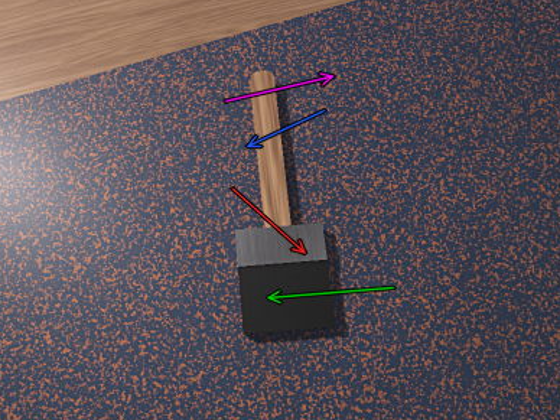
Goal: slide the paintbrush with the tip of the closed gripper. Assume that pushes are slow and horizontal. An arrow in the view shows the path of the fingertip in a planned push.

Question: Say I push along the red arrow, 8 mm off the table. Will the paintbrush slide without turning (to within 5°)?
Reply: Yes.
